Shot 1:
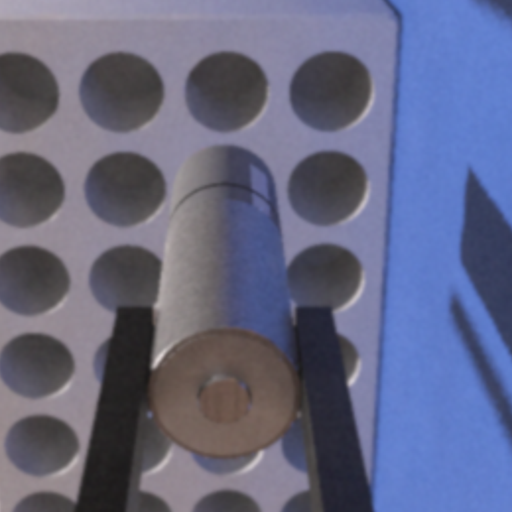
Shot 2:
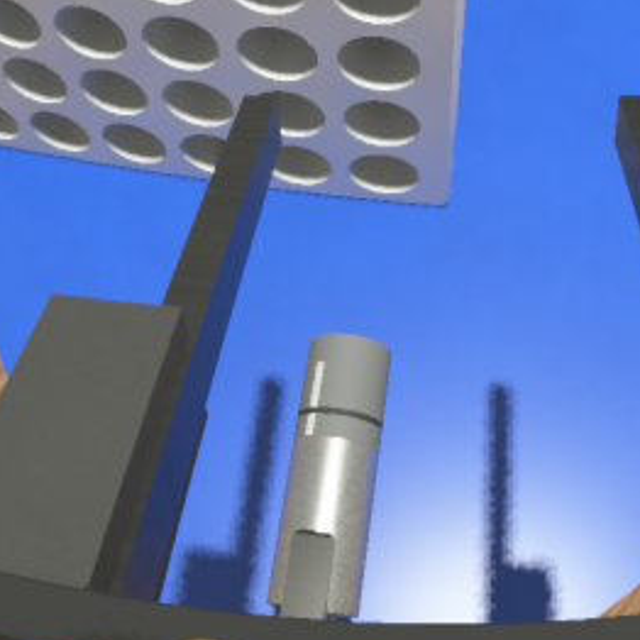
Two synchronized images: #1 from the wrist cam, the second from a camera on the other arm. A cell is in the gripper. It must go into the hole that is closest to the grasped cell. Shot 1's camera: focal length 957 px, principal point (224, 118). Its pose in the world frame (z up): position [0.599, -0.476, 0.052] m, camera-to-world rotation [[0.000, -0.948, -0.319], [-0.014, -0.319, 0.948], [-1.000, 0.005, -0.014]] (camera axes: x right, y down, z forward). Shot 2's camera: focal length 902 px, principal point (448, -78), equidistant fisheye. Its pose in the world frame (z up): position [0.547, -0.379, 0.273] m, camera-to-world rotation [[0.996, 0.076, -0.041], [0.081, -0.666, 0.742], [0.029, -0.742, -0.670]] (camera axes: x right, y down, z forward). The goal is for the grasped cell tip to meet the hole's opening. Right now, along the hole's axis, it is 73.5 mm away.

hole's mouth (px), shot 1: (226, 92)
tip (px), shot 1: (224, 192)
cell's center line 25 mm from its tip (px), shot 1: (224, 246)
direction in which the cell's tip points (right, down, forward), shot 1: [0.00, -0.32, 0.95]
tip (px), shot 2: (351, 348)
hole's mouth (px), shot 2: (381, 124)
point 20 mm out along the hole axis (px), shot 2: (372, 179)
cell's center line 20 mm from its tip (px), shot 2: (340, 419)
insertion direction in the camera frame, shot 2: [0.08, -0.67, 0.74]
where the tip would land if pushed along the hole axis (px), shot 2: (385, 121)
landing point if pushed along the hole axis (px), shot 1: (220, 87)

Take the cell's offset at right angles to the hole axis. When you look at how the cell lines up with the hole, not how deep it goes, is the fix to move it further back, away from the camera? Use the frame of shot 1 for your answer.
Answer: Yes

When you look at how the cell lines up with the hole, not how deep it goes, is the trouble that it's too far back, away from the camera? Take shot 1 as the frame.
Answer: No

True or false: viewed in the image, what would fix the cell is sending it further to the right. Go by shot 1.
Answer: True

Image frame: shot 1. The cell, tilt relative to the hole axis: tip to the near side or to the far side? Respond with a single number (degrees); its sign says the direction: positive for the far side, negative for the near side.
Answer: 0

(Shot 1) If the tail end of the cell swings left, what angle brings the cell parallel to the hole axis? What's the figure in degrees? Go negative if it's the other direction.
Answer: -1
